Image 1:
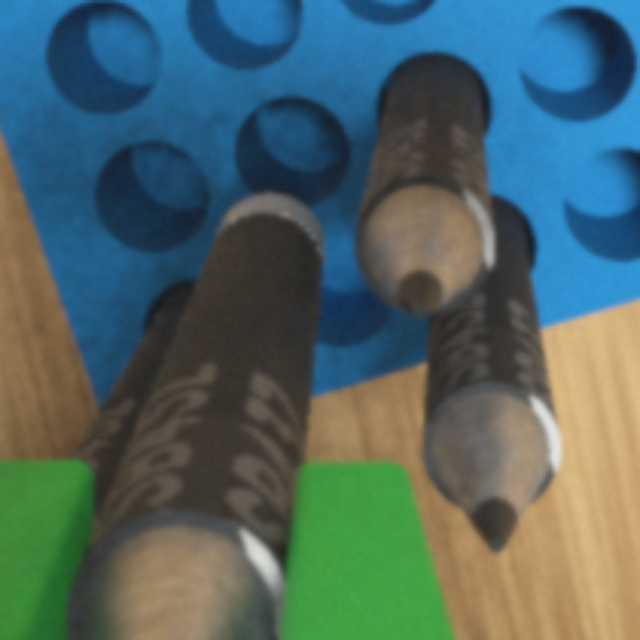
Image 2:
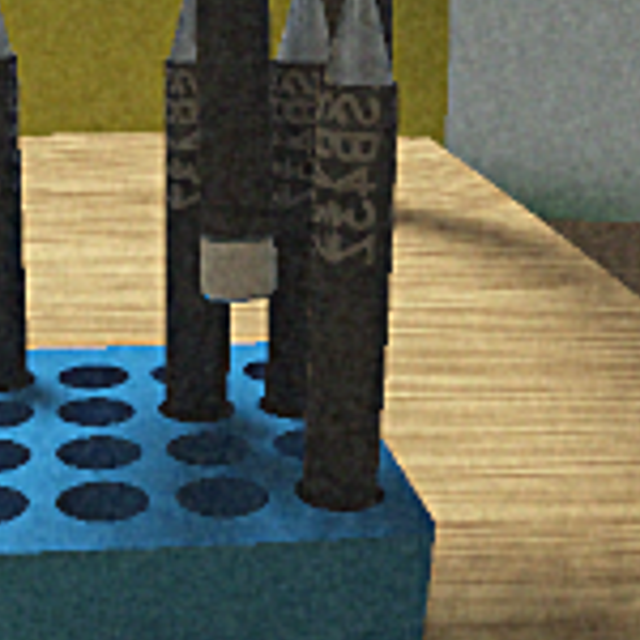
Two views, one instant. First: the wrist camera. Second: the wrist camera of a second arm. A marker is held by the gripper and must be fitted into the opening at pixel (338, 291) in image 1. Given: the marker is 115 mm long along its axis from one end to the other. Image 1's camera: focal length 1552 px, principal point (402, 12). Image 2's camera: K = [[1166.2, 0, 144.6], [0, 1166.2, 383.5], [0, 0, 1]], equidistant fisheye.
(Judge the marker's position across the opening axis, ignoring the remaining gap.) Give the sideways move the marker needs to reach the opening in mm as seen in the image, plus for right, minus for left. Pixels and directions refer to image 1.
+10 mm
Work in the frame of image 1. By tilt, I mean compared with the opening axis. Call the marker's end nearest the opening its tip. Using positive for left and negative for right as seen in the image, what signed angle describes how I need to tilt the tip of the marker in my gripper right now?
-3°
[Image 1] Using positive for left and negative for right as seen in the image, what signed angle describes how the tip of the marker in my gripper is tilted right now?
3°
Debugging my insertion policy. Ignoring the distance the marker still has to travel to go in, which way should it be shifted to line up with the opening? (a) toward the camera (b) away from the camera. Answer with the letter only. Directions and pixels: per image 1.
b
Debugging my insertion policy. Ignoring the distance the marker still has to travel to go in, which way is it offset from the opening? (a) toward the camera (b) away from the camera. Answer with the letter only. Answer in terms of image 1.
a
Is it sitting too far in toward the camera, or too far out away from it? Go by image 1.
Too far in toward the camera
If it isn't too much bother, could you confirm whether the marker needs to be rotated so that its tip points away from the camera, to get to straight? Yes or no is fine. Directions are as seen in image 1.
No
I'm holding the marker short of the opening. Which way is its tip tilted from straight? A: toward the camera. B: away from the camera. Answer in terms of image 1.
B
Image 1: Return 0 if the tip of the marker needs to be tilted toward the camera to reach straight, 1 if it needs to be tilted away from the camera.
0
